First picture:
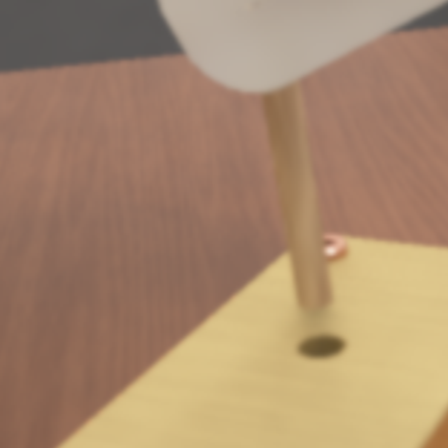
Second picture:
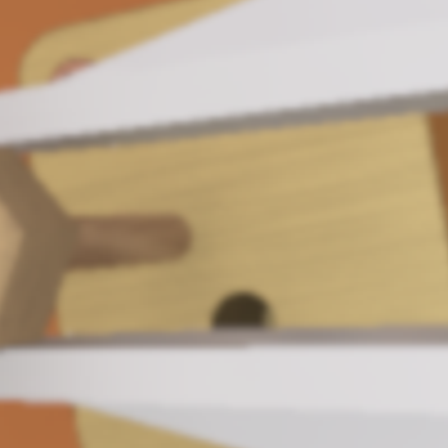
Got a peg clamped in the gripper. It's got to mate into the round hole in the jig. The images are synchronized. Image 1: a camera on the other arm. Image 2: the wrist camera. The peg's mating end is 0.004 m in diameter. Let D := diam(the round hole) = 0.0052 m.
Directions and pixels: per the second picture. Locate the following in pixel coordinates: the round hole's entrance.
(243, 323)

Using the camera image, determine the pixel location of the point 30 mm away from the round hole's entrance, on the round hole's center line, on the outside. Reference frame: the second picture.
(145, 328)

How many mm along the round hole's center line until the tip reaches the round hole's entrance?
1 mm

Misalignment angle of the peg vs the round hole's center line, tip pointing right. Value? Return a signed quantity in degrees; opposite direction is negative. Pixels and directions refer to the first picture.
3

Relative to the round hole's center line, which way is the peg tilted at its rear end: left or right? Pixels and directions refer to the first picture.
Left

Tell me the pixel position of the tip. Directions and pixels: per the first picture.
(315, 301)

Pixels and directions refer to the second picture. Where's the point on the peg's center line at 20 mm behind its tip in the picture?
(87, 242)

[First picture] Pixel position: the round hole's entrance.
(321, 346)

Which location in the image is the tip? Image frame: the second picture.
(167, 237)

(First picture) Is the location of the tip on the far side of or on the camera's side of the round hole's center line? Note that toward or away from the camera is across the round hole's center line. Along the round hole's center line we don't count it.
Far side

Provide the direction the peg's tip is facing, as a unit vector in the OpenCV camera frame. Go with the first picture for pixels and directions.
[0.11, 0.90, 0.41]

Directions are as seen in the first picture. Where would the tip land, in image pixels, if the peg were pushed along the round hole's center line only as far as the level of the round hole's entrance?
(316, 307)

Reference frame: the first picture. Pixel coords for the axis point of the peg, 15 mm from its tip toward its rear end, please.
(294, 175)

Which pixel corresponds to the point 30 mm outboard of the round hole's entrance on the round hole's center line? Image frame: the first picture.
(294, 65)

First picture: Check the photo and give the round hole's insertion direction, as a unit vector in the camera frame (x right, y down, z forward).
[0.05, 0.91, 0.40]

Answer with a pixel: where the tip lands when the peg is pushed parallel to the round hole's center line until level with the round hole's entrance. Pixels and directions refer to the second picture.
(170, 237)
